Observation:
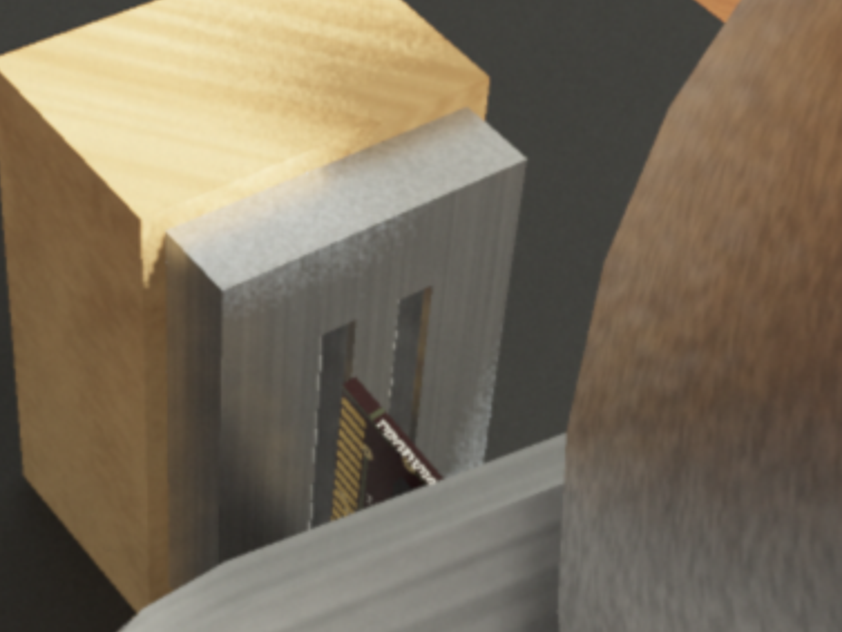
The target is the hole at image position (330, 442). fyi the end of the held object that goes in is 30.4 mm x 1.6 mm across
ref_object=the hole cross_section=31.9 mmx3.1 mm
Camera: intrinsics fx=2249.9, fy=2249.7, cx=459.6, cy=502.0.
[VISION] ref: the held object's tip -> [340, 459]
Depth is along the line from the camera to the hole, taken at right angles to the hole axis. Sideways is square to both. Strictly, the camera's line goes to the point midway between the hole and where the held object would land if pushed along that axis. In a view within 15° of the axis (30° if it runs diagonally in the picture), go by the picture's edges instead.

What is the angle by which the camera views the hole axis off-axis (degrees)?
57
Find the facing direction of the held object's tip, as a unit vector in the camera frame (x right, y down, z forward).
[-0.62, -0.71, 0.33]
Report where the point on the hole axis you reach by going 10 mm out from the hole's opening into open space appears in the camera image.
[387, 501]
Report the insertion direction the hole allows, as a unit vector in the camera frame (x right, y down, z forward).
[-0.61, -0.63, 0.49]
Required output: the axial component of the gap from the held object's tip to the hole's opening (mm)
5
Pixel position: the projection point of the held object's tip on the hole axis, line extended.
[358, 471]
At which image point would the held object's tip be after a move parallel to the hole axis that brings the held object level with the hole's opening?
[312, 429]
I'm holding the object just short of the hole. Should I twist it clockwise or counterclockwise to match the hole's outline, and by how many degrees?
Clockwise, 8 degrees.
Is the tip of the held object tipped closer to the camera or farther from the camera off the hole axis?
Closer
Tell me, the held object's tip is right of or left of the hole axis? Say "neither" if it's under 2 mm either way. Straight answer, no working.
neither
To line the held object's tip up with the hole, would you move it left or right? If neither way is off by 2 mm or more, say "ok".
ok
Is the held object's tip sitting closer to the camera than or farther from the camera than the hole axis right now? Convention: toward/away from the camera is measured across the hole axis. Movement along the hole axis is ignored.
Closer
